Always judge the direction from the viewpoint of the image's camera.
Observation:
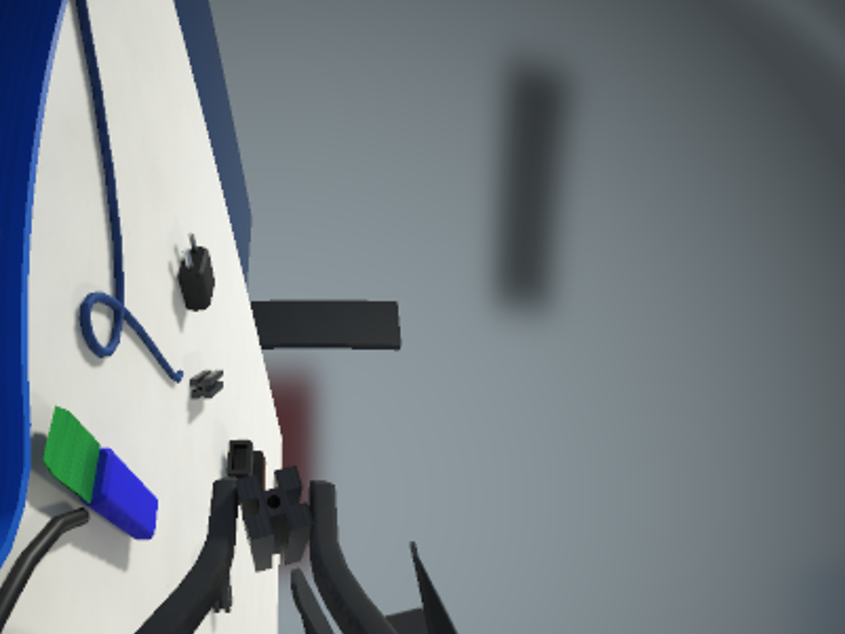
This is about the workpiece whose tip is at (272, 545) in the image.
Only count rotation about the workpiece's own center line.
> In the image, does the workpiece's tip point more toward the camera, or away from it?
Away
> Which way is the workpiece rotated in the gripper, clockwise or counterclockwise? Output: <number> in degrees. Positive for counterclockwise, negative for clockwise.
16
